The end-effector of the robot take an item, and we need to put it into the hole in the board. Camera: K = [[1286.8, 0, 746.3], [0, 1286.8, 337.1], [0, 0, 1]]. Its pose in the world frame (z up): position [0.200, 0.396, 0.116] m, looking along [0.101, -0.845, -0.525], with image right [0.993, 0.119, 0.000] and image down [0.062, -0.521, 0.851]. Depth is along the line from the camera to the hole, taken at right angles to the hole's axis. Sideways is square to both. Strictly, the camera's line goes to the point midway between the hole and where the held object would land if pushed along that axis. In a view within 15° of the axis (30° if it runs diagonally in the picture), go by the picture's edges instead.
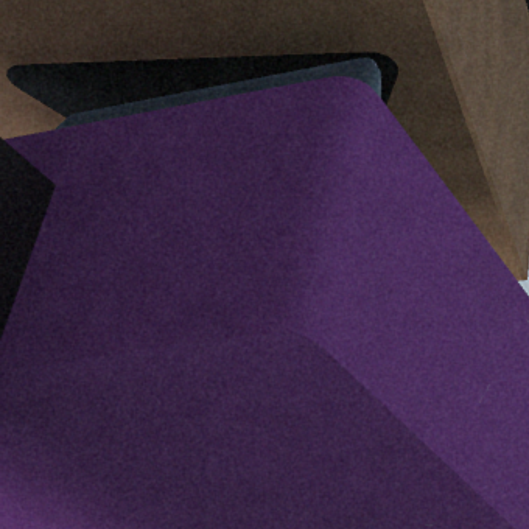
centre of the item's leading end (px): [242, 118]
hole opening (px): [219, 103]
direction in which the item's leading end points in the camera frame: [0.01, -0.85, 0.52]
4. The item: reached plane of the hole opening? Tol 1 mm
yes
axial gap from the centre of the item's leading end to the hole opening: 1 mm
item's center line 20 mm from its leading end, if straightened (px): [196, 288]
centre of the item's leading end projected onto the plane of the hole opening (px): [244, 112]
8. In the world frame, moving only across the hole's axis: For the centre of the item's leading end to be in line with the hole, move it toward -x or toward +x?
-x
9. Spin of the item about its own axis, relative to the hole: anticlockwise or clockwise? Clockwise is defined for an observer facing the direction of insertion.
anticlockwise
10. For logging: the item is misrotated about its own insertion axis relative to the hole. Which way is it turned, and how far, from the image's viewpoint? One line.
counterclockwise 12 degrees
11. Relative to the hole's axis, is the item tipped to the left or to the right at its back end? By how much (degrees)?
1° left
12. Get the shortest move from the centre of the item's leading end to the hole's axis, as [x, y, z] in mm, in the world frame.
[-2.1, 1.1, 0.0]
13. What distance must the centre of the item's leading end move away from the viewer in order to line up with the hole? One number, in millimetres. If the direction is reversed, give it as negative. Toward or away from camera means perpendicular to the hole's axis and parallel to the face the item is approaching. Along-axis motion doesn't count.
0
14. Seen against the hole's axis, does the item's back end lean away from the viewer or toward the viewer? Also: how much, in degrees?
1° away
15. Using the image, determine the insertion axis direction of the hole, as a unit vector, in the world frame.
[0.00, 0.00, -1.00]
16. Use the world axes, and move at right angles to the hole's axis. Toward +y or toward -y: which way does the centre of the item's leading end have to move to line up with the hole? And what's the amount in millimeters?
1 mm +y
